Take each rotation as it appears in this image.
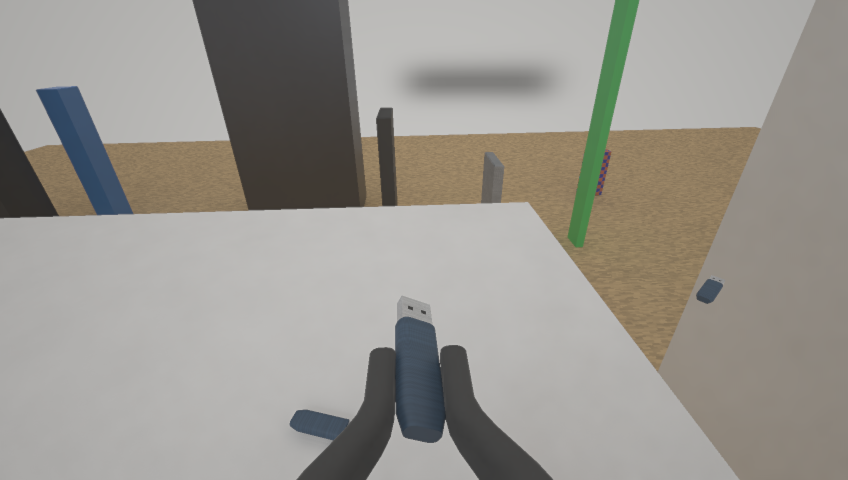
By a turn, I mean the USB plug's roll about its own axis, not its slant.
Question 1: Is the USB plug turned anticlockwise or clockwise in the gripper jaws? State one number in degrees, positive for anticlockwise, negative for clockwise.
-27.0
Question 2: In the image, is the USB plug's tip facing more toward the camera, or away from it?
away
